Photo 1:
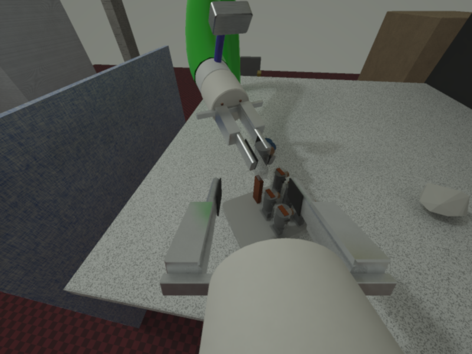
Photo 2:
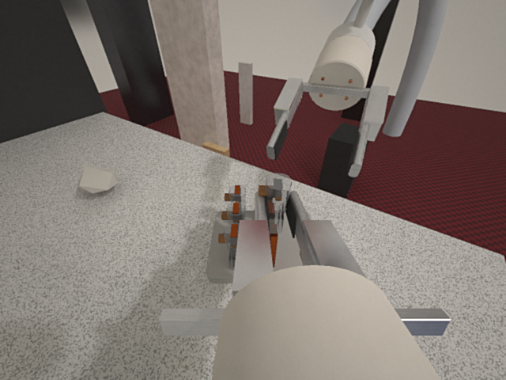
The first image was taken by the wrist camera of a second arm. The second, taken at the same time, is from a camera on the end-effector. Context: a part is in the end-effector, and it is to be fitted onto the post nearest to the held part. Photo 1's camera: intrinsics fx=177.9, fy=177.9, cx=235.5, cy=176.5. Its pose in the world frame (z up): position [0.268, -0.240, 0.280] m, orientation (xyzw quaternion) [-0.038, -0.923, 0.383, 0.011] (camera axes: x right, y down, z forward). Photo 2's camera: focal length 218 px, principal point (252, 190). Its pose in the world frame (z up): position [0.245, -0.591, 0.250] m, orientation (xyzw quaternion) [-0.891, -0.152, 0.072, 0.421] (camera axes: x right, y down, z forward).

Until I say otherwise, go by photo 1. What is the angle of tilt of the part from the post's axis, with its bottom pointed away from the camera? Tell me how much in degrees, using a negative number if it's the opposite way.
0
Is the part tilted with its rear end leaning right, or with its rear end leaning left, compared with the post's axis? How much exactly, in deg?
0°
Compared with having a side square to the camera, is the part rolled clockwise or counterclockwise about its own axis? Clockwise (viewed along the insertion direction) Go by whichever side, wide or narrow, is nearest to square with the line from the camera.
Counterclockwise
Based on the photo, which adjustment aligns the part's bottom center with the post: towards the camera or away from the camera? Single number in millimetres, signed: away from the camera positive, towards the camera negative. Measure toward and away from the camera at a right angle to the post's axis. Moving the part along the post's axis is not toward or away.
0
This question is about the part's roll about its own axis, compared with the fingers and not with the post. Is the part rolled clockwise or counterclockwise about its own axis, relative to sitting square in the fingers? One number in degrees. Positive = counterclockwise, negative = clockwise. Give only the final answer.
-4
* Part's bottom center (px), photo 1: (259, 174)
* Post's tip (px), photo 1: (259, 178)
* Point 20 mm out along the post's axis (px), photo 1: (260, 169)
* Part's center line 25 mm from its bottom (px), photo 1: (261, 162)
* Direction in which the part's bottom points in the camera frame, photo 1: [0.01, 0.71, 0.71]
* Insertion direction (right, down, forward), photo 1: [0.01, 0.71, 0.71]
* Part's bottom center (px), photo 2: (274, 224)
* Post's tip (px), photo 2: (273, 230)
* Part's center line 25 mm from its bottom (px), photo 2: (276, 206)
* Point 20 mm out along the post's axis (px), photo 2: (275, 217)
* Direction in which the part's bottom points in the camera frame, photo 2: [-0.01, 0.77, 0.64]
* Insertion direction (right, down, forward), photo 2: [0.00, 0.77, 0.64]
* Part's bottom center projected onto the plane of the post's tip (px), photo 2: (273, 230)
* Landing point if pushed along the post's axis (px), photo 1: (259, 178)
